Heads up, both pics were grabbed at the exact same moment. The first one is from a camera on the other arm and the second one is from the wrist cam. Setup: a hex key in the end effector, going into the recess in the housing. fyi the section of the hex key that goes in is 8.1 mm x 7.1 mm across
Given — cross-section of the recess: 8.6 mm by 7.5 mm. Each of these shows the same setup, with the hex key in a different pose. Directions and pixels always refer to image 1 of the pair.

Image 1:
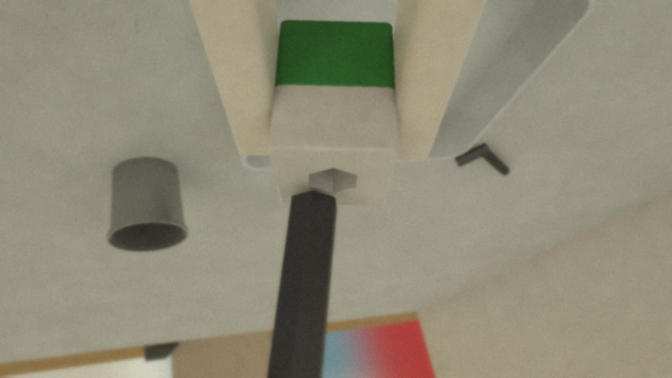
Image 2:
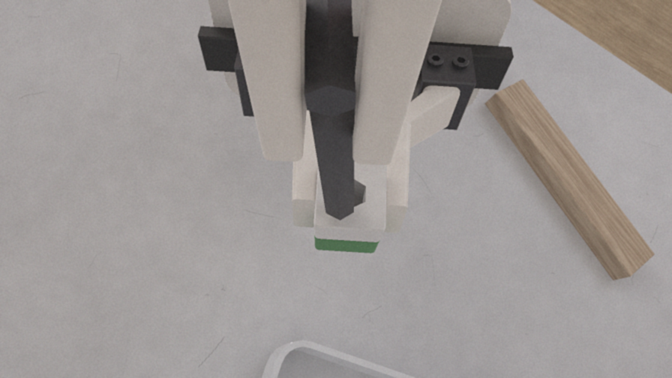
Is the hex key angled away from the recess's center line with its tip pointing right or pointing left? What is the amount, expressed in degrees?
Right, 4°
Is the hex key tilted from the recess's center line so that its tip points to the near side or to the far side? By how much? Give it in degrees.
0°
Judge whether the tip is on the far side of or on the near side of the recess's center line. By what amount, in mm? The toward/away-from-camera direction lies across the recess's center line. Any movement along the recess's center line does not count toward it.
Far side, 4.2 mm

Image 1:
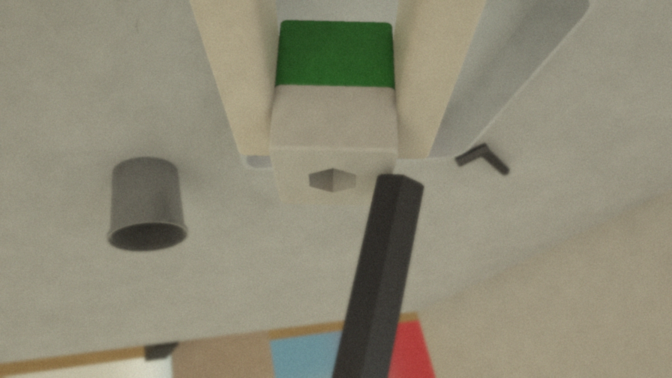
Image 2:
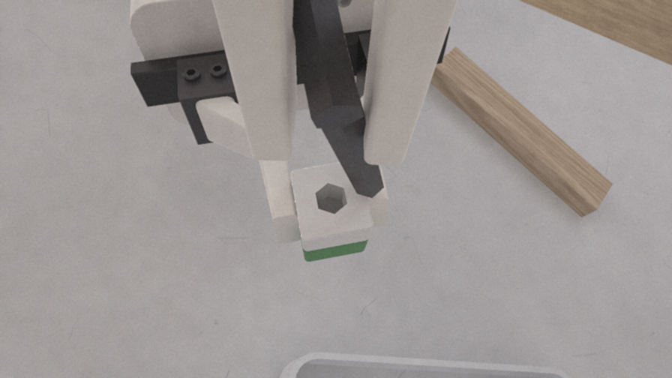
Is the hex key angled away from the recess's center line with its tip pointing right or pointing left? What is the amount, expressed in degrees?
Right, 13°
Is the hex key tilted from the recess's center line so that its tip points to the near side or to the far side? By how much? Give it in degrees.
Near side, 5°
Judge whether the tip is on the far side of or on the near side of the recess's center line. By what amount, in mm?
Near side, 1.0 mm
